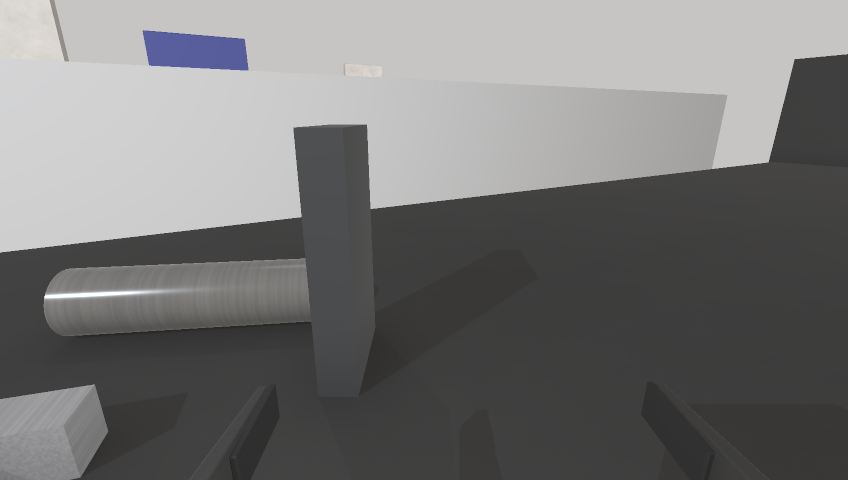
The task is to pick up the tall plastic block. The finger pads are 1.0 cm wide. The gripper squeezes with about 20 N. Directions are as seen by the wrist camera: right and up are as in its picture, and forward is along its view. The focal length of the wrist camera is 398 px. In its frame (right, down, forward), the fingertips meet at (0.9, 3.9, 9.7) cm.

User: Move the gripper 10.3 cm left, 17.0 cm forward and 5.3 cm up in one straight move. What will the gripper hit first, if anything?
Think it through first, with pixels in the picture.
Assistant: Path of the gripper's tip: (461, 398) to (284, 219)
Height above the table: 6.2 cm to 6.2 cm
After 16.9 cm, a finger hits the tall plastic block at (370, 226).
Answer: The tall plastic block

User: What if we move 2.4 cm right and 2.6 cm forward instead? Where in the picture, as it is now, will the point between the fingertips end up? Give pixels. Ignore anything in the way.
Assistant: (531, 365)

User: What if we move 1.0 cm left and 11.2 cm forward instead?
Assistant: (423, 313)

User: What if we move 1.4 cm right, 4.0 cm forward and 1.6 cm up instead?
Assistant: (490, 305)

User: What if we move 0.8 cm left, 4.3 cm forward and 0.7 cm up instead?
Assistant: (427, 329)
